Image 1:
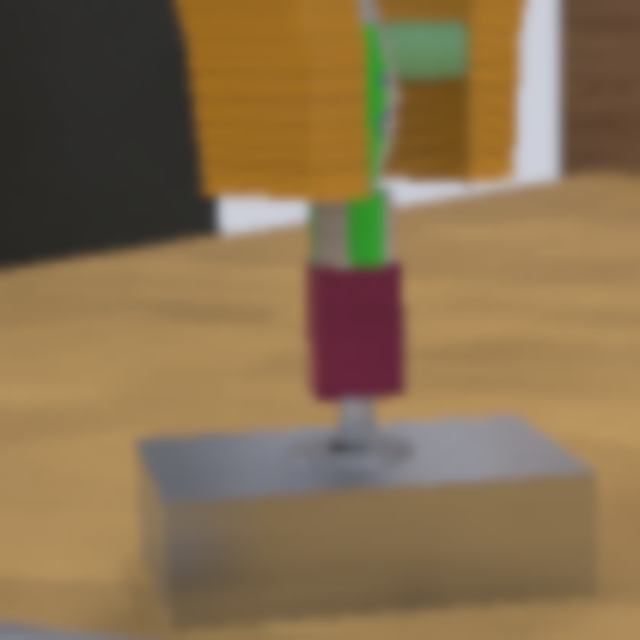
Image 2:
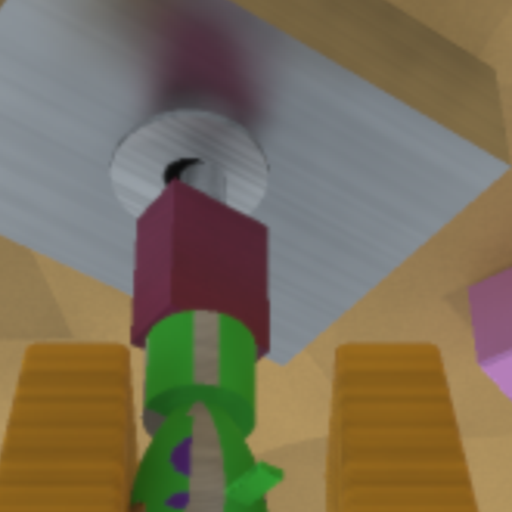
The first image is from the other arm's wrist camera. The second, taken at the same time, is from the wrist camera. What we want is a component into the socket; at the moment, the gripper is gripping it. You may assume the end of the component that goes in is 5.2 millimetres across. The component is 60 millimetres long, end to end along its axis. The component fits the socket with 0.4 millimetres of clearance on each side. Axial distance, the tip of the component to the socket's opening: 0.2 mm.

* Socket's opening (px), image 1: (350, 447)
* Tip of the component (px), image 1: (358, 444)
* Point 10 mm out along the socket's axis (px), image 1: (347, 375)
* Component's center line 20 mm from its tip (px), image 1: (353, 299)
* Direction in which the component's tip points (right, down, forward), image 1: [0.02, 0.95, 0.31]
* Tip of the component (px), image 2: (203, 178)
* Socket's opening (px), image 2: (189, 177)
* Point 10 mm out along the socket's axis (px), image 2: (187, 241)
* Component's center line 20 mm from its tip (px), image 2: (200, 311)
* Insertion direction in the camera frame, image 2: [0.00, -0.79, 0.61]
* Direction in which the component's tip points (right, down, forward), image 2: [0.00, -0.79, 0.61]
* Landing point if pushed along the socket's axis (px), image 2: (203, 177)
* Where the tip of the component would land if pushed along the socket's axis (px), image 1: (358, 445)
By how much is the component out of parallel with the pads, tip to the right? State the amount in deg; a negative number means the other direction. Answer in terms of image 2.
0.0
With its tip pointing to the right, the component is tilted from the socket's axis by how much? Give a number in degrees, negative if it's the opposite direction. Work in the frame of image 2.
0.0
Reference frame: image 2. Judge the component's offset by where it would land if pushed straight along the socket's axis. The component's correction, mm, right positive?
-2 mm
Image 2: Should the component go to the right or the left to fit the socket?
It should go to the left.
